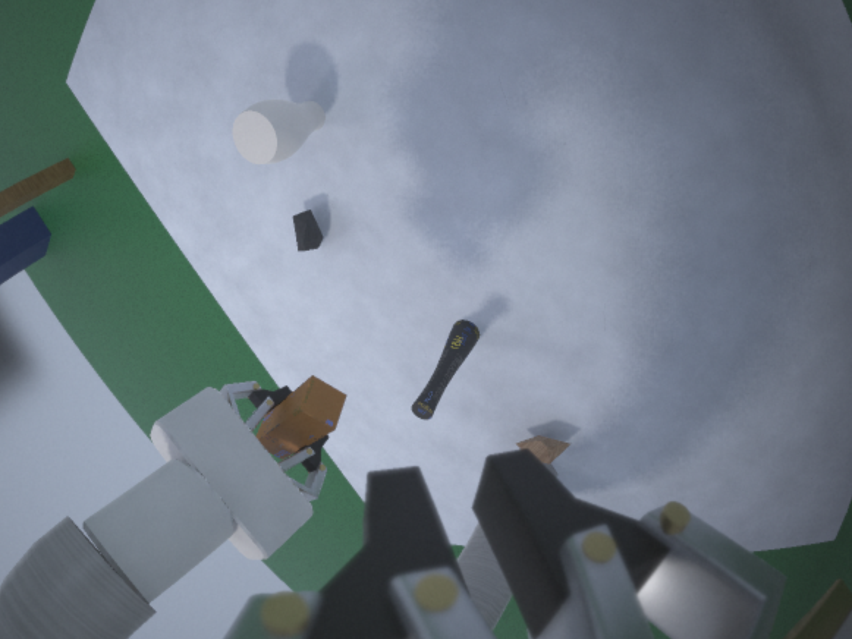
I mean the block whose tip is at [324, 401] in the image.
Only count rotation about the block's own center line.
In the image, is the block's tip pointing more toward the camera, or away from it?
Toward

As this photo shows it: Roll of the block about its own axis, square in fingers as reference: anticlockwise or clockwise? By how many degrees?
Anticlockwise, 25°

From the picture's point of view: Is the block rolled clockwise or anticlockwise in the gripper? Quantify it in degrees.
Anticlockwise, 25°

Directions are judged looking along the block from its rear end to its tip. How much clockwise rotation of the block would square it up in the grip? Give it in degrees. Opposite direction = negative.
-25

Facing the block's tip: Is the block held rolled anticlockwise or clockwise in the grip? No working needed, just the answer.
Anticlockwise
